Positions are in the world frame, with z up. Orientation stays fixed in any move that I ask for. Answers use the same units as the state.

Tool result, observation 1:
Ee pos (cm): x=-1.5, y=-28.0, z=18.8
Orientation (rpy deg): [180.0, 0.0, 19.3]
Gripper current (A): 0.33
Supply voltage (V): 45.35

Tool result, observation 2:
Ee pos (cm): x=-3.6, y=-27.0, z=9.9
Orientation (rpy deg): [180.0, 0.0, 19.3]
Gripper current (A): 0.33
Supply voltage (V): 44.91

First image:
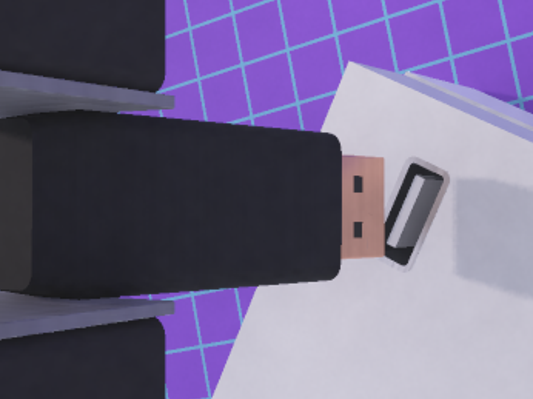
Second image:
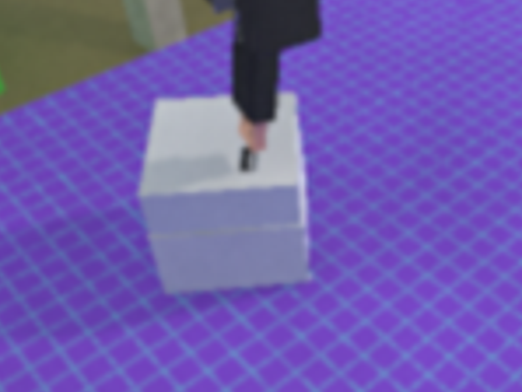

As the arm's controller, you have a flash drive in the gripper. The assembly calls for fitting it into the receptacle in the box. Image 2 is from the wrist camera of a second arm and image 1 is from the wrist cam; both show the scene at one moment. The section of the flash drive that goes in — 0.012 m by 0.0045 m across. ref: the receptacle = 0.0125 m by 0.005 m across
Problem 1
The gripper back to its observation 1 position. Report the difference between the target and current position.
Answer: x=2.1, y=-1.0, z=8.9

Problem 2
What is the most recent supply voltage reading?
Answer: 44.91 V
